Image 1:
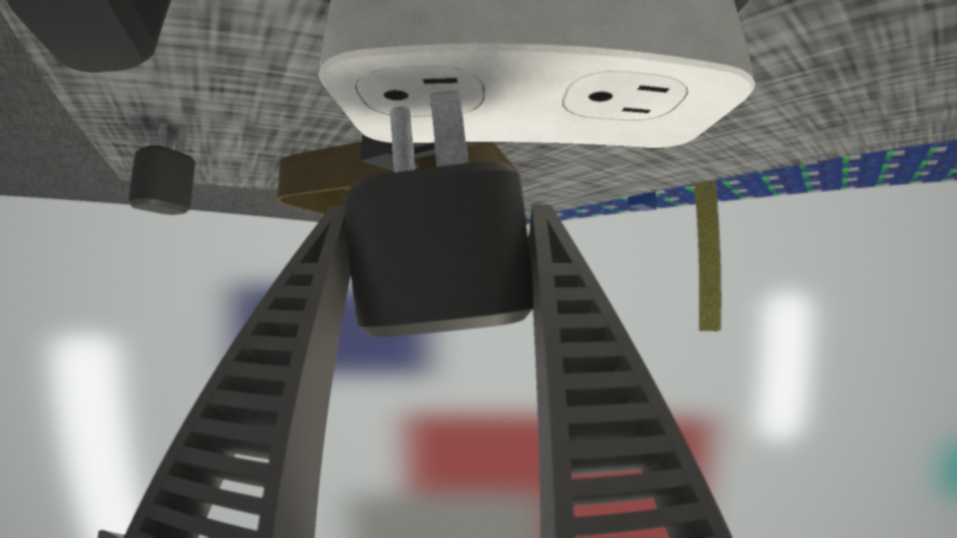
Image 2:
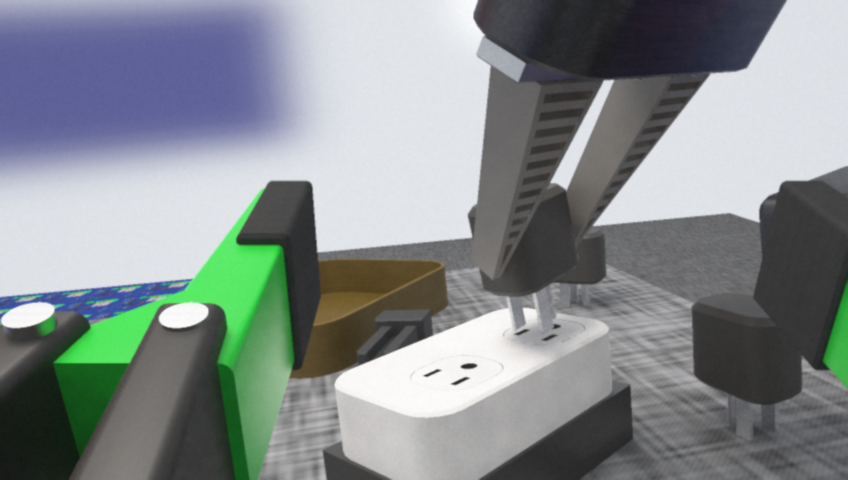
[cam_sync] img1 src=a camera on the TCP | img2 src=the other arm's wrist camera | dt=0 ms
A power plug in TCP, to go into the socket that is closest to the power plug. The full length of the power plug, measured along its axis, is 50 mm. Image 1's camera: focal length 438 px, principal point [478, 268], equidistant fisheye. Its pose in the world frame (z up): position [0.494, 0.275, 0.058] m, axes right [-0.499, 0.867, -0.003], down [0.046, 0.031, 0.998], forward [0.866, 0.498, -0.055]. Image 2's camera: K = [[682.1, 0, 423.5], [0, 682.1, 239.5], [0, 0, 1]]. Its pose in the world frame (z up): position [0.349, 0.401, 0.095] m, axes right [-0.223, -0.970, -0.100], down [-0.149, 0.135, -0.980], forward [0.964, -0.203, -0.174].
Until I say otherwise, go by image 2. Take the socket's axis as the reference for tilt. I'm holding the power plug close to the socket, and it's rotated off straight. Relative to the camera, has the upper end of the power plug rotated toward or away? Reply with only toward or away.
toward
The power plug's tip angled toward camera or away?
away
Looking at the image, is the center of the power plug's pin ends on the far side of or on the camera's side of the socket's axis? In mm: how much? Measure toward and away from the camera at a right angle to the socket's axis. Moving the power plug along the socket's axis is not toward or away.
camera's side, 0.8 mm
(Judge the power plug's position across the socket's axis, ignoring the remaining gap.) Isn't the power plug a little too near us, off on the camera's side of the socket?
Yes
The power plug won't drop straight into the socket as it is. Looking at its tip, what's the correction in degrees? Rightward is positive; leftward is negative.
-6.7°
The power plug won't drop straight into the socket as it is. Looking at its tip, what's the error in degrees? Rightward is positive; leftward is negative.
+6.7°
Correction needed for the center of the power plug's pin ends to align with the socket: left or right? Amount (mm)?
right, 0.6 mm
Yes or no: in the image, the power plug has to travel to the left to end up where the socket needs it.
No
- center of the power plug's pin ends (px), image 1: [425, 106]
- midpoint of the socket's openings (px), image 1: [421, 94]
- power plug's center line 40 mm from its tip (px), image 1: [442, 280]
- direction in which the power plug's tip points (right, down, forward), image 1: [-0.11, -0.99, 0.00]
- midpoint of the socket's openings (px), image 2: [543, 330]
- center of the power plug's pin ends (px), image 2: [541, 323]
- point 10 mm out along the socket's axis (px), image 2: [541, 305]
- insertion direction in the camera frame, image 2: [0.10, 0.98, 0.17]
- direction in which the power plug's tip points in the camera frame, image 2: [0.22, 0.95, 0.21]
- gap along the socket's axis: 3.1 mm
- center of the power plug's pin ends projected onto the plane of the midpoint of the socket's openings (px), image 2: [542, 331]
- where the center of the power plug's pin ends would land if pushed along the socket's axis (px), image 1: [425, 94]
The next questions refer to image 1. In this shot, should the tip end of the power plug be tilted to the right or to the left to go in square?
It should be tilted to the right.
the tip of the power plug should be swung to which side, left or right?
right
